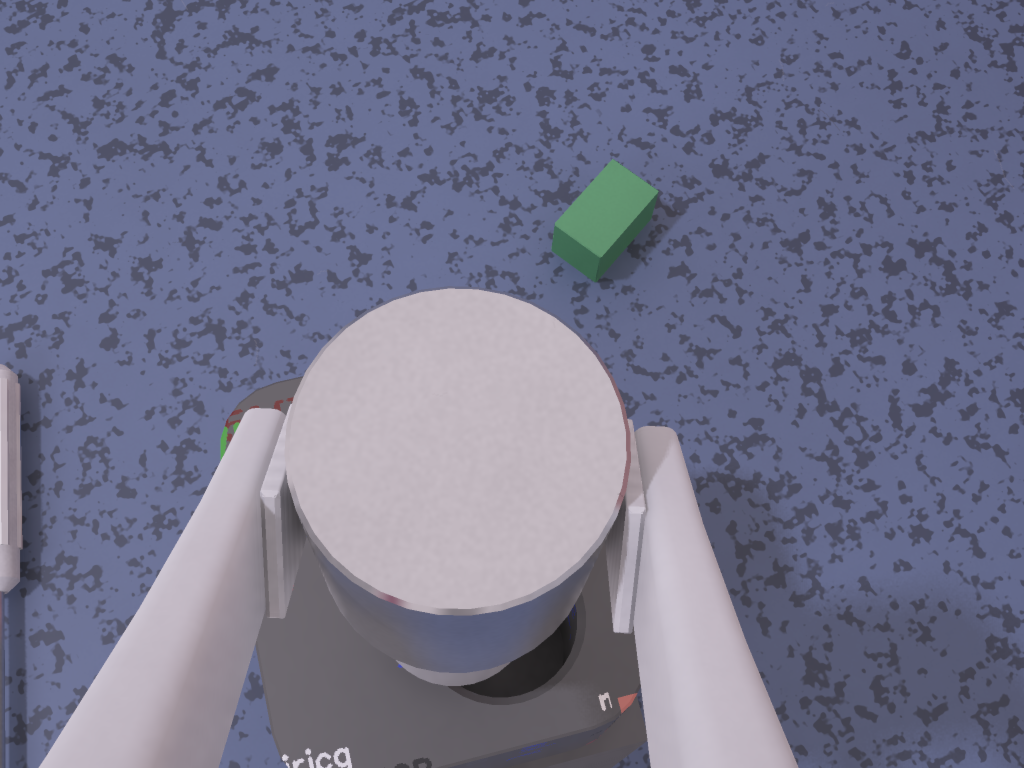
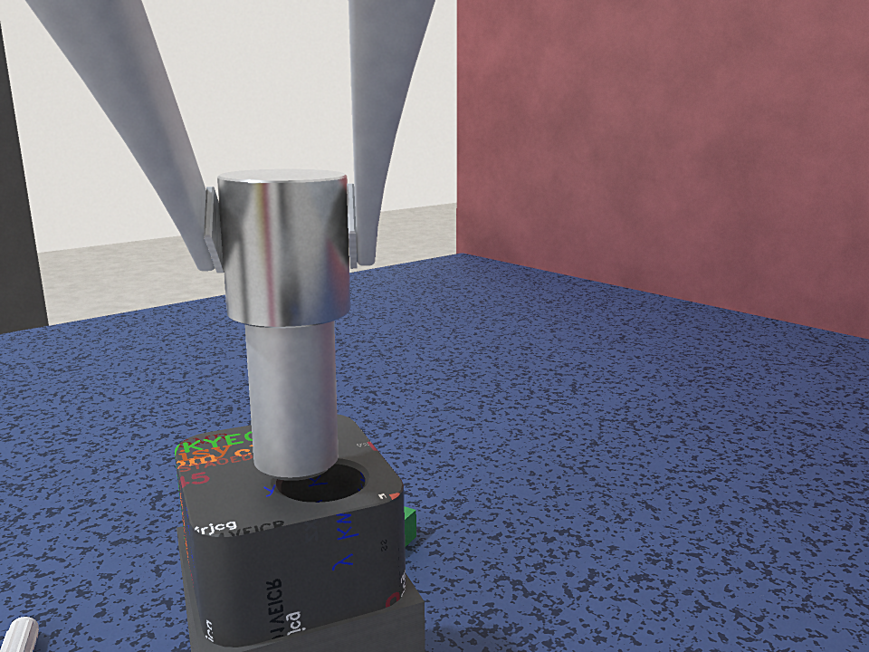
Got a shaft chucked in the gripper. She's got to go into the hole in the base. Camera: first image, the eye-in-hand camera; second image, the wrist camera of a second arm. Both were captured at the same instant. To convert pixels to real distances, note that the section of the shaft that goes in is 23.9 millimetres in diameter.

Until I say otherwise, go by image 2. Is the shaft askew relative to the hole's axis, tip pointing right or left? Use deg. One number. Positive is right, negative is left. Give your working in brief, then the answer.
Tip at (296, 464)
50 mm back along its center line: (288, 295)
If it were straight, that would be at (285, 295)
The difference has a component of 3.0 px right
At about 3.78 px/mm, that's 3.0 / 3.78 = 0.8 mm
Its upper end leans asin(0.8 / 50) = 1° that way, so its tip points left
=> -1
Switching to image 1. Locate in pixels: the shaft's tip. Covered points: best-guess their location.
(454, 608)
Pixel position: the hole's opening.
(500, 617)
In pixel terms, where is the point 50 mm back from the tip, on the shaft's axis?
(456, 527)
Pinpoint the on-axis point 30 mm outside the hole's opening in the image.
(505, 576)
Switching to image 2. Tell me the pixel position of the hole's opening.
(323, 478)
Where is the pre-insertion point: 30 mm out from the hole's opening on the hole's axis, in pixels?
(317, 382)
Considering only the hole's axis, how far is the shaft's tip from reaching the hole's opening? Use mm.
5.2 mm
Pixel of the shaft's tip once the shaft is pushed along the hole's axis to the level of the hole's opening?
(297, 480)
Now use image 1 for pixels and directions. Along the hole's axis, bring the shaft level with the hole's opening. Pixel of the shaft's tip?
(454, 615)
